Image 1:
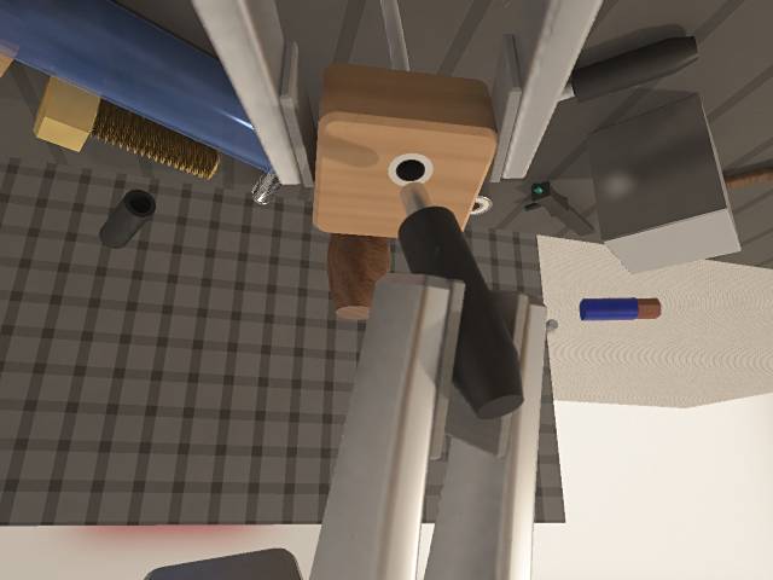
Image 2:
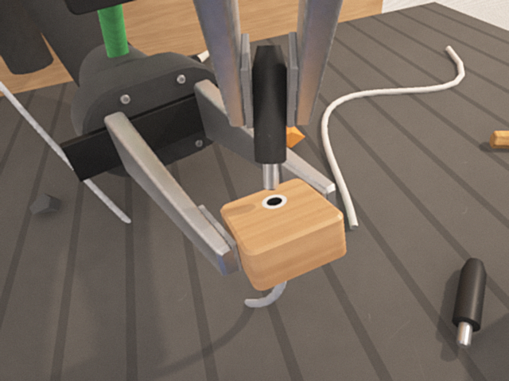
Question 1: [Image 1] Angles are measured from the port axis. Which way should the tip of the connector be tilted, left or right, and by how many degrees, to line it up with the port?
Right, 13 degrees
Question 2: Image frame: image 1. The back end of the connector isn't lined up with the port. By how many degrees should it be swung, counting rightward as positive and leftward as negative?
-13°
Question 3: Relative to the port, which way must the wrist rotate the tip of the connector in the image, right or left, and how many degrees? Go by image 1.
Right, 13 degrees
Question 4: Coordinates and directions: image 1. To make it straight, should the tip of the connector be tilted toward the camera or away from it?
The tip should be tilted 2° toward the camera.
